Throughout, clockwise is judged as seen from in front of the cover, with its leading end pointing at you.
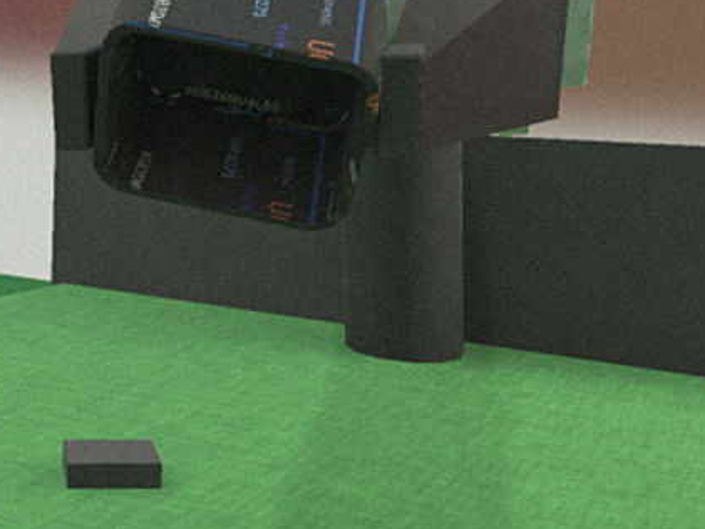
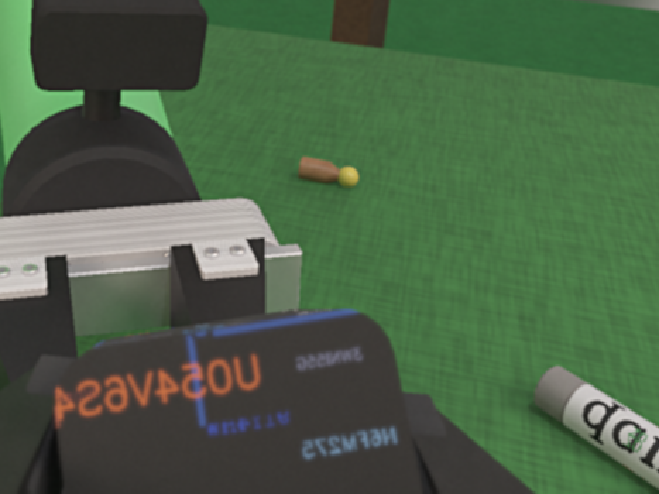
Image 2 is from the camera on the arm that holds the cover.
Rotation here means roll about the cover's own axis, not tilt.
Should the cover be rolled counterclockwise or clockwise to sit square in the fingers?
Counterclockwise

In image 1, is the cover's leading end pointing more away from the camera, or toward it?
Toward
